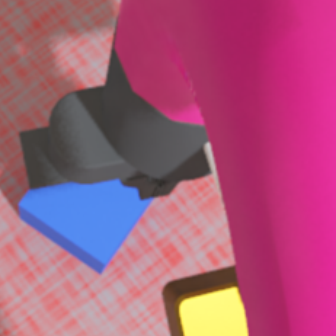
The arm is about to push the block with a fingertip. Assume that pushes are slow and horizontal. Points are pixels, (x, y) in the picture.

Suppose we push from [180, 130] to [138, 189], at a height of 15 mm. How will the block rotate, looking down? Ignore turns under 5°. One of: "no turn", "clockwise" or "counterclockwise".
clockwise
